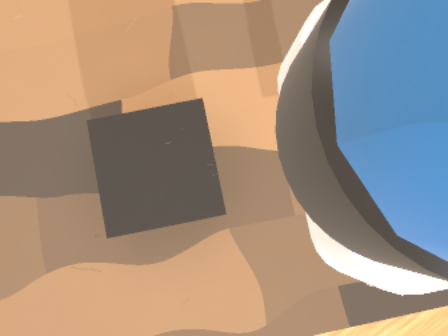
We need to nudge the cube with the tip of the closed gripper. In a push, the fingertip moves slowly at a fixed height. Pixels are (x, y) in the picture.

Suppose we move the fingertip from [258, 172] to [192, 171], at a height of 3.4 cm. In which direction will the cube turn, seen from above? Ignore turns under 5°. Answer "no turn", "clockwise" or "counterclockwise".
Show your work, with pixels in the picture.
In the picture, it goes mostly left.
The center of mass is at [159, 171].
The push's line passes through the center of mass.
Pushing left, through the center of mass, slides it with almost no turn.
Answer: no turn
